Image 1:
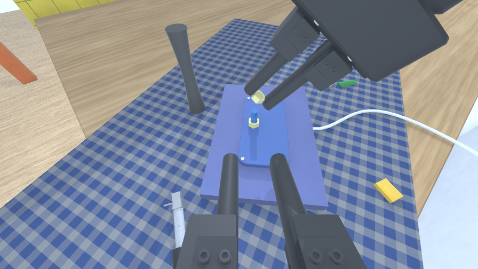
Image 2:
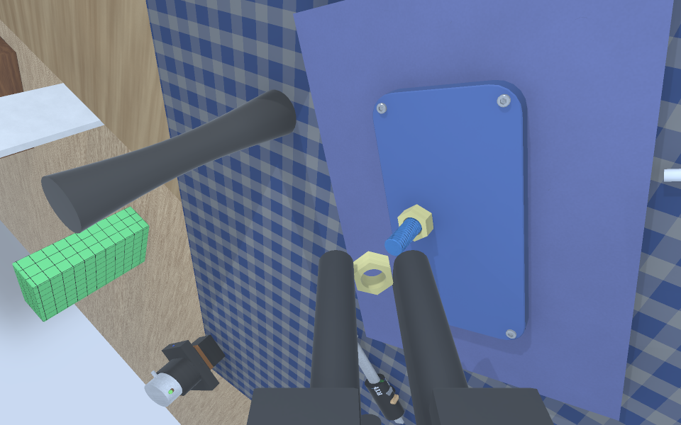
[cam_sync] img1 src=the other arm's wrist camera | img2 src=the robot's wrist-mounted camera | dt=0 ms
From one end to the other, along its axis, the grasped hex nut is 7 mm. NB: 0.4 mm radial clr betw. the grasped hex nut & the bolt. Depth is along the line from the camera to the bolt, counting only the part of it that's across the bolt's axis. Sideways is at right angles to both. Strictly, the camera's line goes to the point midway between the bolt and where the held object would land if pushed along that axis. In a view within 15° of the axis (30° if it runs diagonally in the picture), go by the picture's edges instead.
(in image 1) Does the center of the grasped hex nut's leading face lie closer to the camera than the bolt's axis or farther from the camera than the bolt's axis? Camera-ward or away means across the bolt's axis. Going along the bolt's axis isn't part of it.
farther
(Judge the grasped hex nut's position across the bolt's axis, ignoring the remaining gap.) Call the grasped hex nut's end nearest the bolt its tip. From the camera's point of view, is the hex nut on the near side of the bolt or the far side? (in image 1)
The far side.
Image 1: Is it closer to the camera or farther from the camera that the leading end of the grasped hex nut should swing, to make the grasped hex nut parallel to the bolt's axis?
closer
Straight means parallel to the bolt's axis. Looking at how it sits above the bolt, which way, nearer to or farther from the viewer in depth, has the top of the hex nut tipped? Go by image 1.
Toward the viewer
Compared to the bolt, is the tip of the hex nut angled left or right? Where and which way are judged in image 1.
Left.
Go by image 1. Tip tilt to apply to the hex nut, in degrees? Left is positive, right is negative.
-34°
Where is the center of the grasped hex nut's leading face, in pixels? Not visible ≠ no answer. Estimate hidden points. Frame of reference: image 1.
(256, 98)
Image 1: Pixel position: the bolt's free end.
(254, 110)
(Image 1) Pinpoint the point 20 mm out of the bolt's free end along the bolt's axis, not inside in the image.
(255, 97)
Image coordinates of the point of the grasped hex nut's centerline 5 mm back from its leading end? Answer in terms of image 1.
(259, 96)
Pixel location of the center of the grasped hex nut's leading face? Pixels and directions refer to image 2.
(372, 266)
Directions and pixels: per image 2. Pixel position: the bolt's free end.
(392, 247)
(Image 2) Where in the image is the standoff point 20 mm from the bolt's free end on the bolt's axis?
(366, 276)
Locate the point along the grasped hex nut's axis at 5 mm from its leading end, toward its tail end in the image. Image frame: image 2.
(373, 275)
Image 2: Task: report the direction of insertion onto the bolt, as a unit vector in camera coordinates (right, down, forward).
[0.56, -0.45, 0.70]
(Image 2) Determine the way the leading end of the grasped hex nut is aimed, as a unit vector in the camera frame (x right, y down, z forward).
[0.00, -0.50, 0.86]
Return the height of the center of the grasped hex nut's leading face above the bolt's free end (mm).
16.6
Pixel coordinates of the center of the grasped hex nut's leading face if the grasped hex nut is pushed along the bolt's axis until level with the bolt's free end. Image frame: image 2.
(393, 243)
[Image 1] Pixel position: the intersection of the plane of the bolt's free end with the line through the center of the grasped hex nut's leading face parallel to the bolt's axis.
(255, 109)
